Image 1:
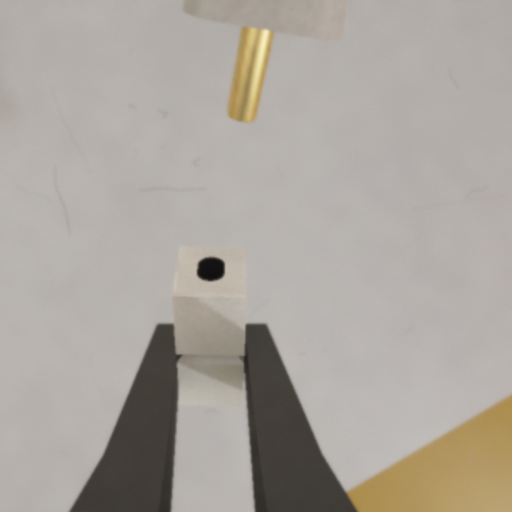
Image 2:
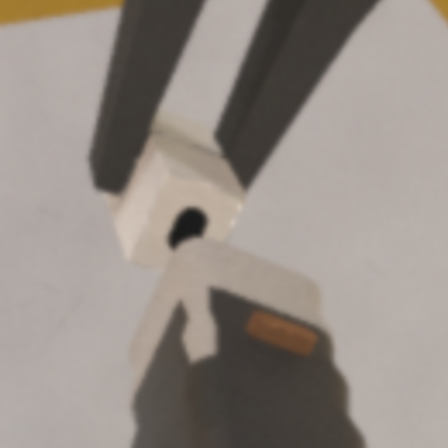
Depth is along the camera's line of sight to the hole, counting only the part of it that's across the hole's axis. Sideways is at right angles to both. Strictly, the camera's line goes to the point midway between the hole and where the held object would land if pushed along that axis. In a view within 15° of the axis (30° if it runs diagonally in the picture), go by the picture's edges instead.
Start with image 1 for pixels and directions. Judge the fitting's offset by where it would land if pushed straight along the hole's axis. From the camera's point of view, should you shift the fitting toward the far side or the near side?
The far side

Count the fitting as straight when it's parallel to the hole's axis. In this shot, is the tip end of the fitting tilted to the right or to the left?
It's tilted to the left.

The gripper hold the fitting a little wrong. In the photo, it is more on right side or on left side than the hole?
Right side
